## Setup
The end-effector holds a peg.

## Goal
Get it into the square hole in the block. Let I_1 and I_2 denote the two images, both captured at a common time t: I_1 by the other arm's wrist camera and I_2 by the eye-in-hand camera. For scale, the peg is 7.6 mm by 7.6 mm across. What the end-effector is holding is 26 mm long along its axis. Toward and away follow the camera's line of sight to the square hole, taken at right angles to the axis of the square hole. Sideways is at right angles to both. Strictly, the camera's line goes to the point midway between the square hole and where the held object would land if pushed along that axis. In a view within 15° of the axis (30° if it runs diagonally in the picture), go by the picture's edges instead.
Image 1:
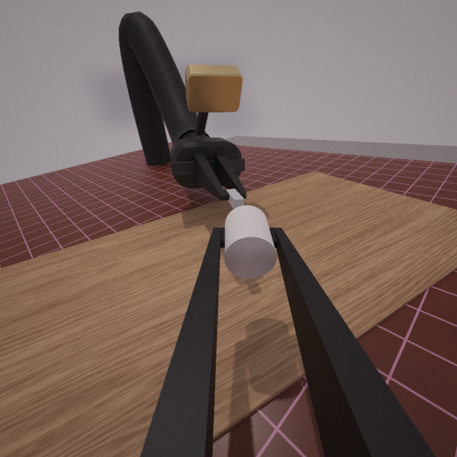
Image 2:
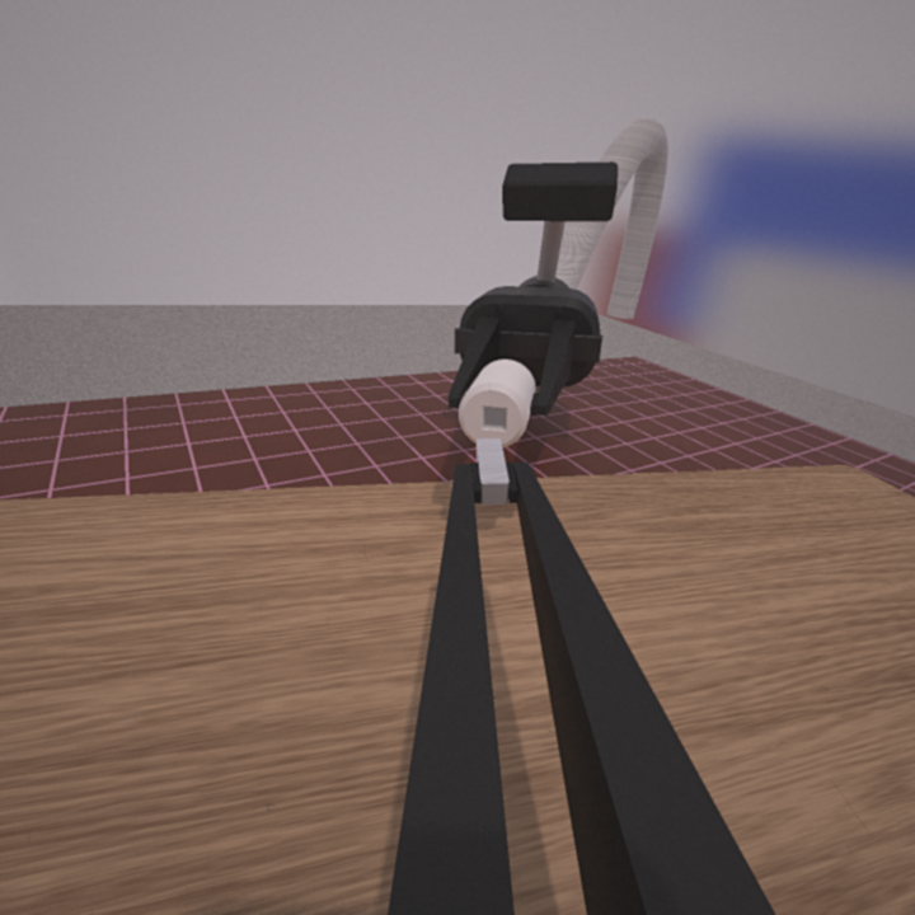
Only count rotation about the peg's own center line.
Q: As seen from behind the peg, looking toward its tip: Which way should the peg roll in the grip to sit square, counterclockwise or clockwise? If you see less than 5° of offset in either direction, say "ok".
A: ok
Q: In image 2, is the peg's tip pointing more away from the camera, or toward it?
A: Away
